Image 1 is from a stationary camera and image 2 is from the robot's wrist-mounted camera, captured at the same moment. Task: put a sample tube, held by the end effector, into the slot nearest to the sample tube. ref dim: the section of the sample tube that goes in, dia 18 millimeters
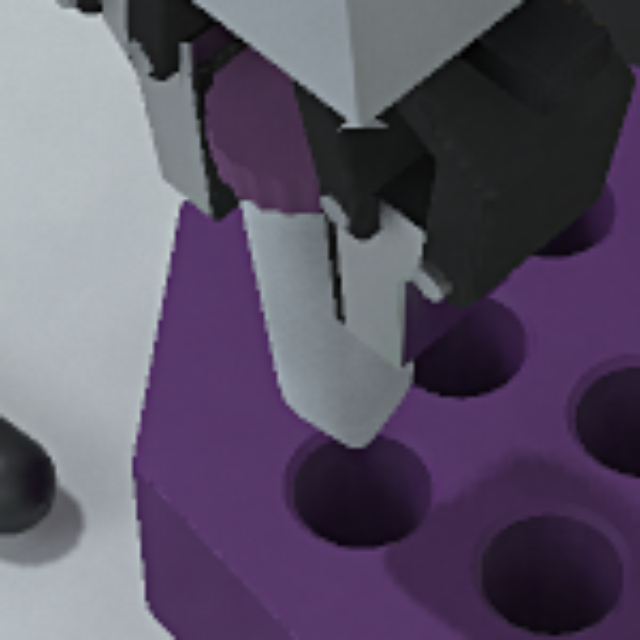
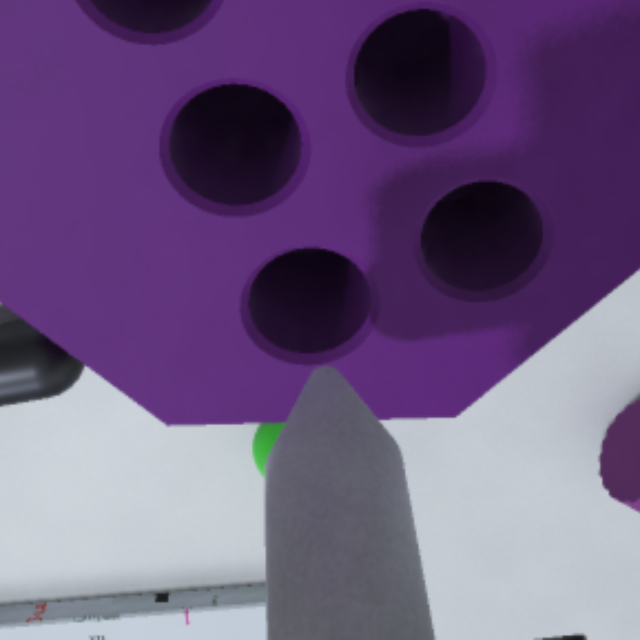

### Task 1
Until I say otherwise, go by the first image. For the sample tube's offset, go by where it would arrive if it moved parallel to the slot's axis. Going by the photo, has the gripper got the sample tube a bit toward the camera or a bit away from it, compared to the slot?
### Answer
A bit toward the camera, 3 mm.
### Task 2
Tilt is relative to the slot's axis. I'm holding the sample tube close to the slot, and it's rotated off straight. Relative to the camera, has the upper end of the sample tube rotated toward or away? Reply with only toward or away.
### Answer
toward
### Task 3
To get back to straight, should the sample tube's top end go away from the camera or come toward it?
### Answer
Away
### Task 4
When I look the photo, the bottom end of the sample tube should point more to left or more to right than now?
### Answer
left
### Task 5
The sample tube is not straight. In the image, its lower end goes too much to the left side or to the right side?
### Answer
right
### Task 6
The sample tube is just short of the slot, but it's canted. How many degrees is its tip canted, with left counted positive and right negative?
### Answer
-5°
